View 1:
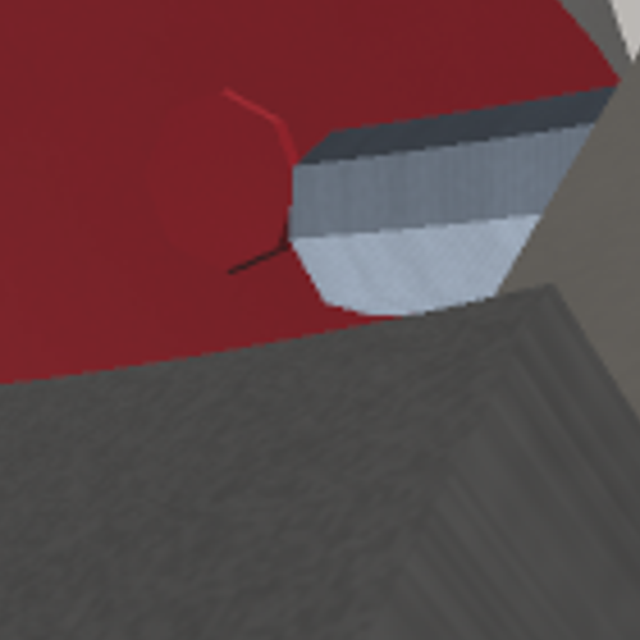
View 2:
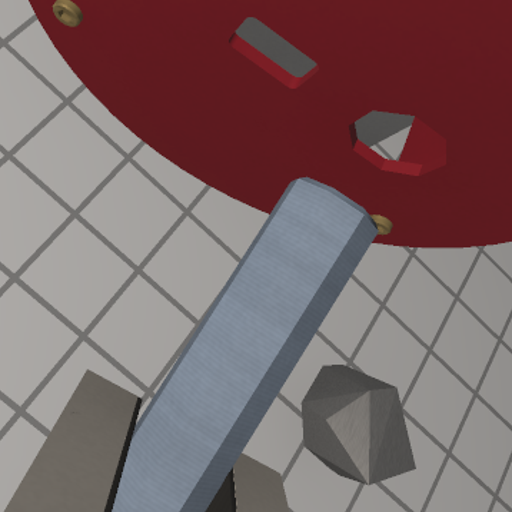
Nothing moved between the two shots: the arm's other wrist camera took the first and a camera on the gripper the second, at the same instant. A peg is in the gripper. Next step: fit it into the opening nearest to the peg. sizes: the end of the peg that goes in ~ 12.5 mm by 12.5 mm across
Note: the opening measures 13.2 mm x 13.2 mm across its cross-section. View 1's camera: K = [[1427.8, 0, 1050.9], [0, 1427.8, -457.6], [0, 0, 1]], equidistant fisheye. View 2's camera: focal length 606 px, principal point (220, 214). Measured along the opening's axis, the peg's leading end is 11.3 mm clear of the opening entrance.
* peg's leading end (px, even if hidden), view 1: (343, 225)
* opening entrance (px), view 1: (228, 181)
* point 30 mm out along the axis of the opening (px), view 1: (432, 188)
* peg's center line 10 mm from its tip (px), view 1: (451, 214)
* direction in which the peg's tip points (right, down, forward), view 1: [-0.95, 0.30, 0.13]
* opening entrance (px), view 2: (396, 145)
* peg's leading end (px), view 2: (336, 200)
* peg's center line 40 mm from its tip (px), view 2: (173, 460)
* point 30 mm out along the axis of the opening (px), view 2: (324, 340)
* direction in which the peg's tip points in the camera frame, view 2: [0.54, -0.84, 0.08]
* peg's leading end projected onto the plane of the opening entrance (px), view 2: (363, 135)
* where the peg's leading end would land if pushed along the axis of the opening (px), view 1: (275, 219)

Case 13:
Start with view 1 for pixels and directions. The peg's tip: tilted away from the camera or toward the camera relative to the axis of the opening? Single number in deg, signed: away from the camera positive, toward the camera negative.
-19

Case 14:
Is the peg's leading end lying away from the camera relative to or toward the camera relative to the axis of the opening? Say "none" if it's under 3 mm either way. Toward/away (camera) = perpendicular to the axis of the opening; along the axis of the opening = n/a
away

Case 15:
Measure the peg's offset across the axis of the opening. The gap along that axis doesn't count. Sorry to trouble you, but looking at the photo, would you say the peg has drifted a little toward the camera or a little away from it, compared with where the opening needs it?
away

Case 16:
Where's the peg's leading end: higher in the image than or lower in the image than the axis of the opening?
lower

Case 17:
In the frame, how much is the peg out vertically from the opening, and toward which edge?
2.7 mm, toward the bottom edge

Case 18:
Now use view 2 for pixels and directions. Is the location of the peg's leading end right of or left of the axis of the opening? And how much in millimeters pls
left, 4.8 mm

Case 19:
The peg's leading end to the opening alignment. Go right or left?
right

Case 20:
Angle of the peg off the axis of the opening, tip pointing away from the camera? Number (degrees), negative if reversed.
-17
